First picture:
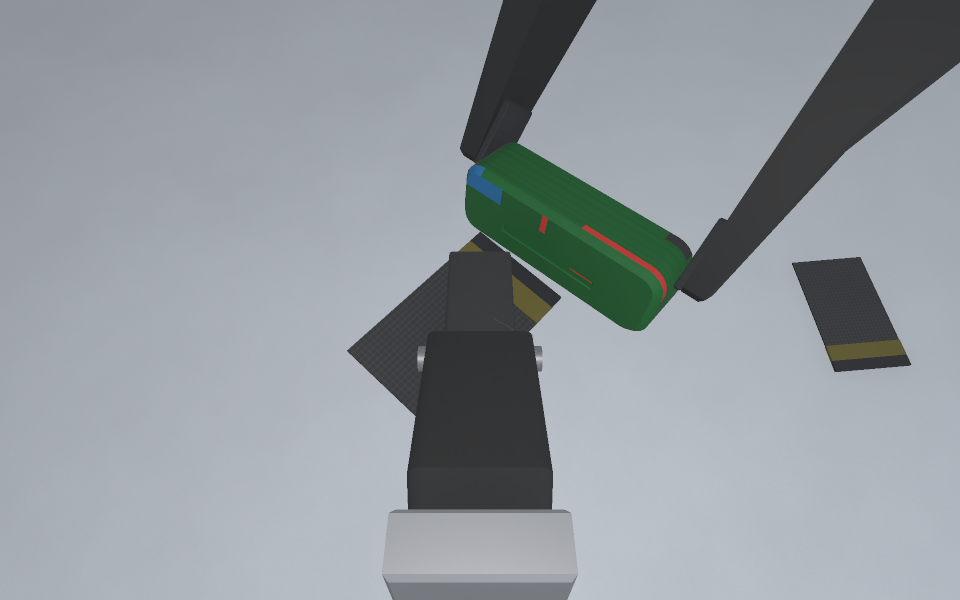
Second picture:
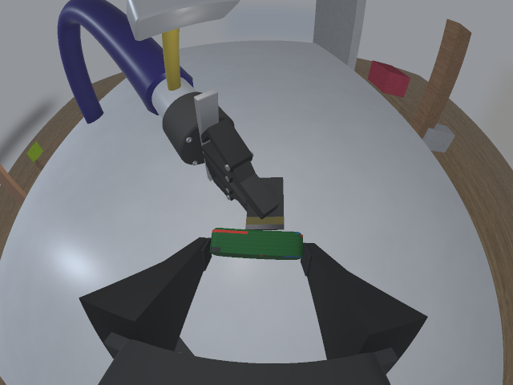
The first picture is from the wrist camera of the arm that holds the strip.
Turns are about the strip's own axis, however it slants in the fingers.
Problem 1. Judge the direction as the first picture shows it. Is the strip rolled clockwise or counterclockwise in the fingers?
Clockwise

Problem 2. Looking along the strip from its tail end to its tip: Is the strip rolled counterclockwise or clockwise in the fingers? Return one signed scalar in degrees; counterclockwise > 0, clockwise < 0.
-14

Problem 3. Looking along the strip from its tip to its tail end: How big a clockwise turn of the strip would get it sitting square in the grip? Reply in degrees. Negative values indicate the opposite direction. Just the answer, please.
14

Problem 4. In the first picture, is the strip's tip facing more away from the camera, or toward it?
Away

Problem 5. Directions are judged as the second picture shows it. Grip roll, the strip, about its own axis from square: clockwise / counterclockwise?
Counterclockwise
